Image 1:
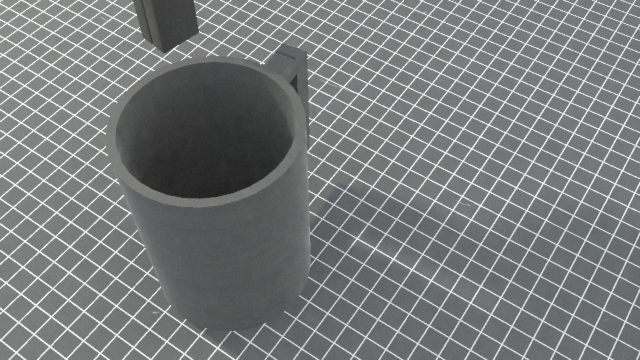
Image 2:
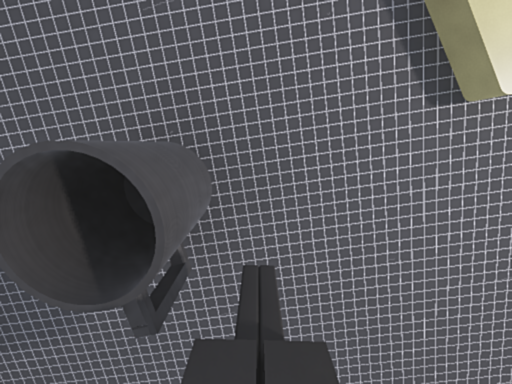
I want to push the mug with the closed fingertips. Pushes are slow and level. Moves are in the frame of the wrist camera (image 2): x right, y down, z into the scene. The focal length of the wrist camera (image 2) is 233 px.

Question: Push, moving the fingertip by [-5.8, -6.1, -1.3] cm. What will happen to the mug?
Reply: It slides, and turns counterclockwise by about 45° (seen from above).

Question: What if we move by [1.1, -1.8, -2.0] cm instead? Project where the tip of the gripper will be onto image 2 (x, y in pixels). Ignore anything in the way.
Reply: [283, 256]

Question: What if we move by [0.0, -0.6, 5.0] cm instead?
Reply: [257, 246]

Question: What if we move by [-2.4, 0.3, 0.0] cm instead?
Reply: [213, 286]

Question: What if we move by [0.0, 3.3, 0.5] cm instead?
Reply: [258, 335]

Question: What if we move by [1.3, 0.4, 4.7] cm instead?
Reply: [275, 262]

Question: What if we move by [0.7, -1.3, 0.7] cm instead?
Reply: [270, 252]

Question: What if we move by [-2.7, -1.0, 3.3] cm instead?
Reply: [218, 247]
